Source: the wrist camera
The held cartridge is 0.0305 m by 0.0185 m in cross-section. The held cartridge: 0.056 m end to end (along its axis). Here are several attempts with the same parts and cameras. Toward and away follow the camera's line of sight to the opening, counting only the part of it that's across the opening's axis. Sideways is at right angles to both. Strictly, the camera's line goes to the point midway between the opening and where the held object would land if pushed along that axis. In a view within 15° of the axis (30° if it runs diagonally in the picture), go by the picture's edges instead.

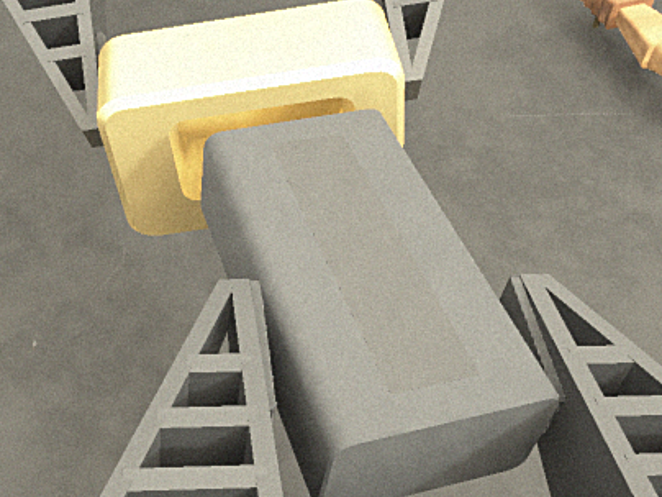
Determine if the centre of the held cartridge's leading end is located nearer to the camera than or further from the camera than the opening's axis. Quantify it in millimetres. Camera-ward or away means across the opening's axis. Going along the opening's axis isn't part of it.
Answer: 2.1 mm nearer
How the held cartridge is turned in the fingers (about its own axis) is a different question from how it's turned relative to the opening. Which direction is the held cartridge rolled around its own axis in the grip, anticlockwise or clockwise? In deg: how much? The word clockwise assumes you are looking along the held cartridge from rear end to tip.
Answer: 0°
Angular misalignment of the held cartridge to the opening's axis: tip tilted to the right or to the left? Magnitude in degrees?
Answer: 12° left
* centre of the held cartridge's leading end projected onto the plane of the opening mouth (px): (285, 138)
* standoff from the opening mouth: 5.4 mm

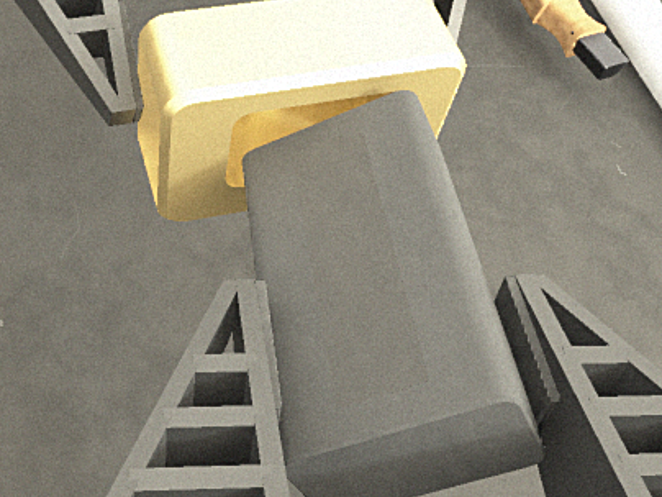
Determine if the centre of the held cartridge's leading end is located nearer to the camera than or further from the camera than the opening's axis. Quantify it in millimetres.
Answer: 2.0 mm further
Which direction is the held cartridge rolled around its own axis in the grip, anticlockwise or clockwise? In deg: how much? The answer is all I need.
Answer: 29° anticlockwise
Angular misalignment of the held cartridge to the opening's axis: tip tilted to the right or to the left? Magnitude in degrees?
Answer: 7° right
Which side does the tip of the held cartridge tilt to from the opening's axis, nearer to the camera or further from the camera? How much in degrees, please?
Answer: 12° further
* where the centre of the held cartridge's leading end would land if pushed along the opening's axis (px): (334, 140)
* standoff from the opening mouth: 3.4 mm

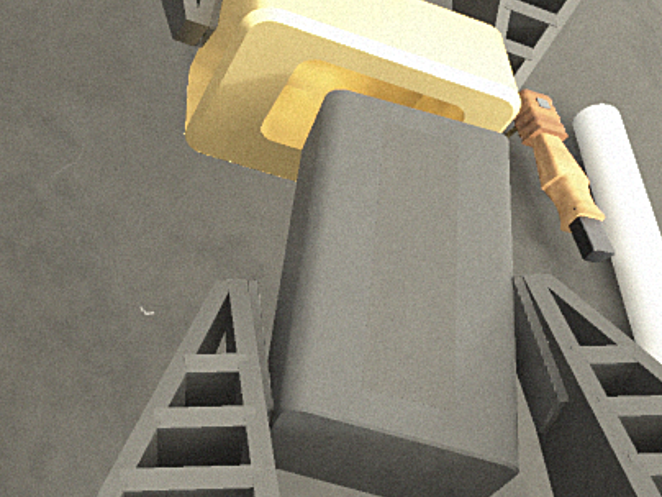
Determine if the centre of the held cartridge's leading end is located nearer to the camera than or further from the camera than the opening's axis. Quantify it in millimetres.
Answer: 0.5 mm nearer
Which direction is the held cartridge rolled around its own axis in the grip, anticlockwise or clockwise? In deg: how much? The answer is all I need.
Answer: 8° clockwise
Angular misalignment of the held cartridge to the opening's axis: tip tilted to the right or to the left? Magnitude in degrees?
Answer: 9° right
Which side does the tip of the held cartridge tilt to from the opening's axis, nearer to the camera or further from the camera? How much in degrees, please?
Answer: 1° nearer
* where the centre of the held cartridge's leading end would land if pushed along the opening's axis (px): (396, 116)
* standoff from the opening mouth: 7.5 mm

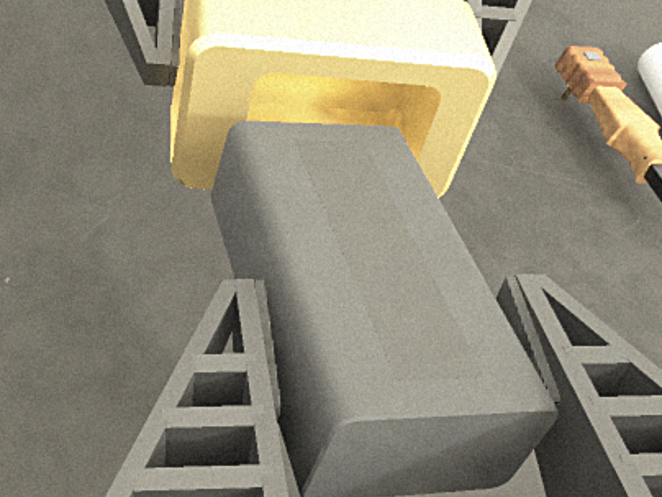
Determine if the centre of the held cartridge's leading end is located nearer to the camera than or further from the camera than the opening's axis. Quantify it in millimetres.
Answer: 2.3 mm further
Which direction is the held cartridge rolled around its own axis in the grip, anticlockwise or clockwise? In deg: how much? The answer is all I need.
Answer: 9° clockwise
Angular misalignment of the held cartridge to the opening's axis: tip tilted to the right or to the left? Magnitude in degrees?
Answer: 10° left
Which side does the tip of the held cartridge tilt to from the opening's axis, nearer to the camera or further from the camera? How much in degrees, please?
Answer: 0°
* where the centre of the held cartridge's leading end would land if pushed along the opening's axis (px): (301, 141)
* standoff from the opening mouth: 6.1 mm

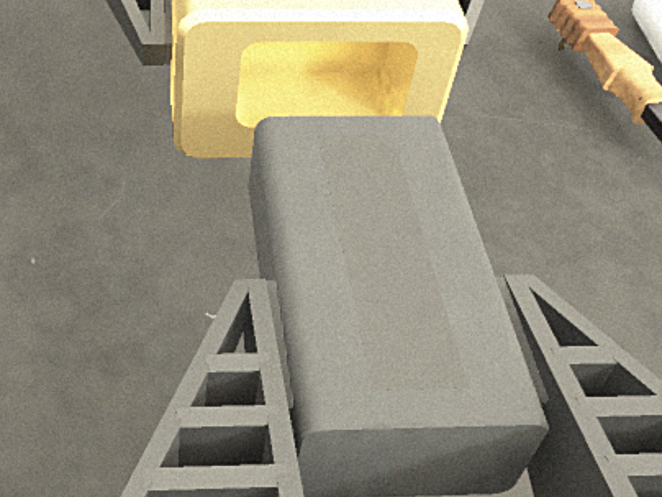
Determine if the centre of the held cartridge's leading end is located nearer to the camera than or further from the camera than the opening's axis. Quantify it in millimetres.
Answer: 0.0 mm
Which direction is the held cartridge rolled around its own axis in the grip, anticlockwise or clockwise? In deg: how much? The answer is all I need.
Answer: 0°
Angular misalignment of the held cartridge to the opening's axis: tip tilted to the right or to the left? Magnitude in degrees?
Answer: 0°
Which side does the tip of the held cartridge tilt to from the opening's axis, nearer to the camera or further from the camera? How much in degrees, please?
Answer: 0°
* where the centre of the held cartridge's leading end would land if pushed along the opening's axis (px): (325, 86)
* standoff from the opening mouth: 18.6 mm

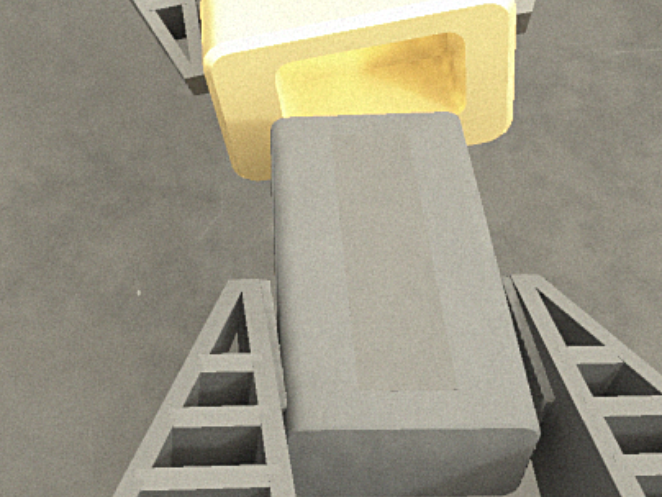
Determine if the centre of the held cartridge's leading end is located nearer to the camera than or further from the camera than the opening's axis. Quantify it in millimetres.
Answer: 3.7 mm further
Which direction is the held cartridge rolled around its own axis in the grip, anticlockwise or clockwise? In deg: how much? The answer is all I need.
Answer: 6° anticlockwise
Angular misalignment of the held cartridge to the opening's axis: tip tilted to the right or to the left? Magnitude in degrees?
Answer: 2° right
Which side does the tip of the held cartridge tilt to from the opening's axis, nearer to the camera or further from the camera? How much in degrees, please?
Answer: 2° further
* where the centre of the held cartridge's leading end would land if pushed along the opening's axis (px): (353, 111)
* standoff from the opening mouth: 10.6 mm

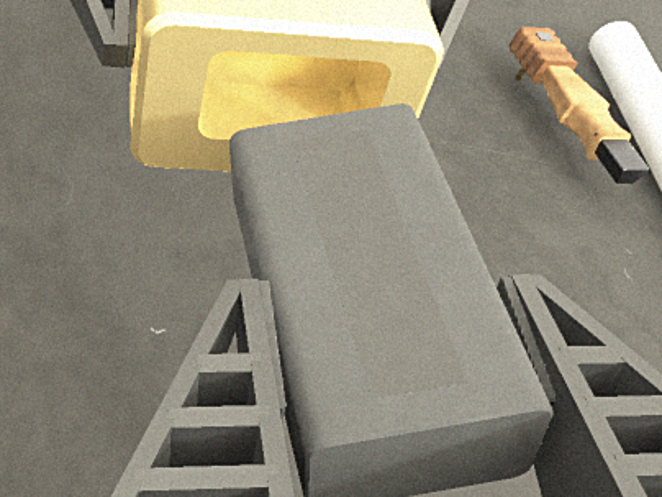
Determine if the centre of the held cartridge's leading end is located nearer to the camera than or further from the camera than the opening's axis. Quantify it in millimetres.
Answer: 2.8 mm further
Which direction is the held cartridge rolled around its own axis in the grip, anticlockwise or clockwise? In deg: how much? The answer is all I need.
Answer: 7° anticlockwise
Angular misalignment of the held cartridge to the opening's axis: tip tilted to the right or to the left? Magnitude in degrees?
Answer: 5° left
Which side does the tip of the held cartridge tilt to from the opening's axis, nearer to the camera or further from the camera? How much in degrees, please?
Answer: 2° nearer
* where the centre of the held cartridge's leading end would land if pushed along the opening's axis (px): (310, 109)
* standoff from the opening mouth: 11.8 mm

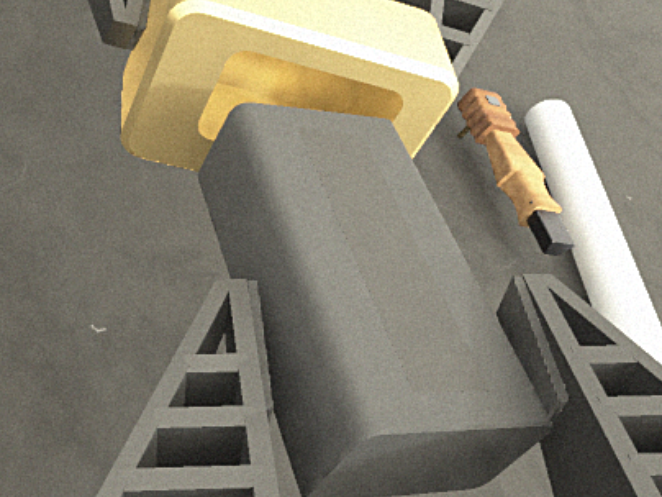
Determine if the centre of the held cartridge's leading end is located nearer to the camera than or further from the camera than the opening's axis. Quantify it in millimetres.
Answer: 1.6 mm further
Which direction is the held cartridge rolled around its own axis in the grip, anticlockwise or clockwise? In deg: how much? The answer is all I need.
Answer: 19° clockwise
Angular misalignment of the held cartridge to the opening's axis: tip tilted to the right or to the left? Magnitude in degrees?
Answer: 11° left
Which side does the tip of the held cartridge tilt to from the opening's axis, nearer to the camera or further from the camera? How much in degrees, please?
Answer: 7° nearer
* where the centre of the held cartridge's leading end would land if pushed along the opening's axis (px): (291, 124)
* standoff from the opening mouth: 6.5 mm
